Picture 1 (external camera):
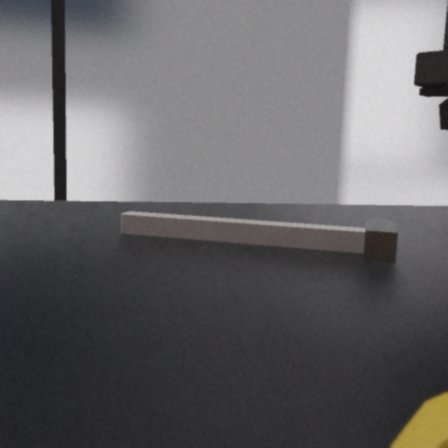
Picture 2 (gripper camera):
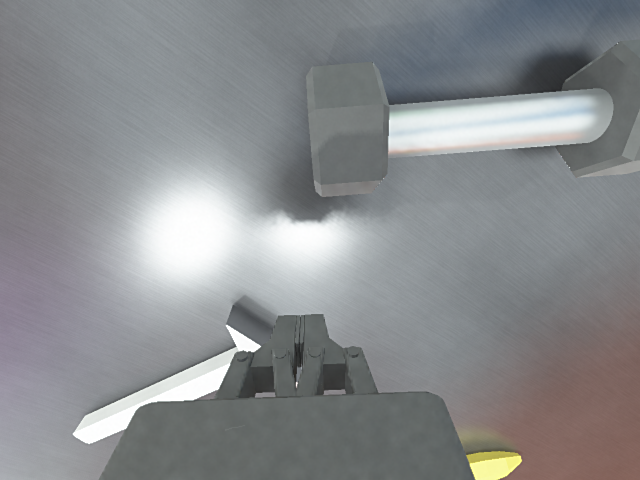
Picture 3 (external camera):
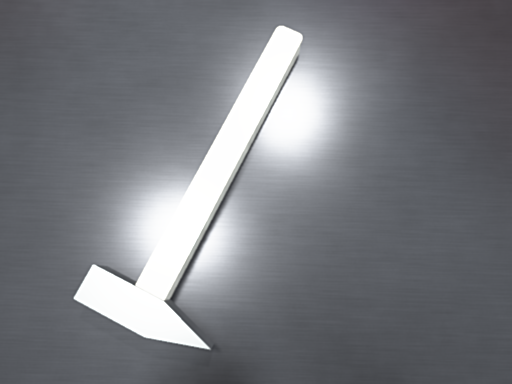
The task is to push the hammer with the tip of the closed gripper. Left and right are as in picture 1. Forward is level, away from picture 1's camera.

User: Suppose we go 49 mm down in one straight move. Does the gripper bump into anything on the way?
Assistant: No.
